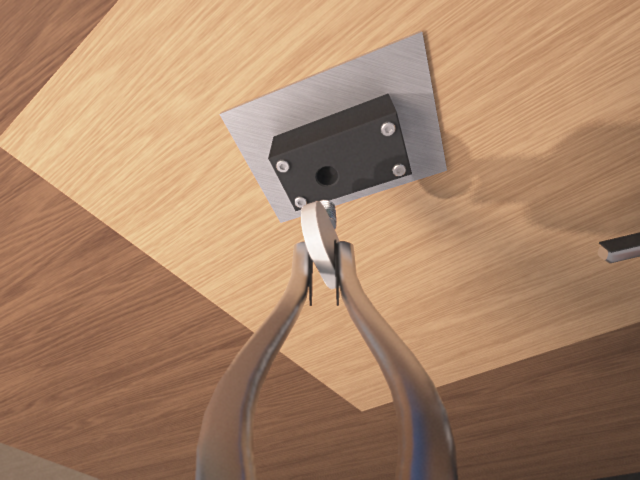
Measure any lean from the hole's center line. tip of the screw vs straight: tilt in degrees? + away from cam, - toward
-2.3°

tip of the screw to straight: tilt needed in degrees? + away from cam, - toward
+2.3°

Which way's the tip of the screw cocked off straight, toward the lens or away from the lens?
Toward

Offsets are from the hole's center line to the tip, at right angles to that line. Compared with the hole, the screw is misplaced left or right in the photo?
Left

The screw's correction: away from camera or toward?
Toward the camera.

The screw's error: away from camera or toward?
Away from the camera.

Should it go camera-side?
Yes.
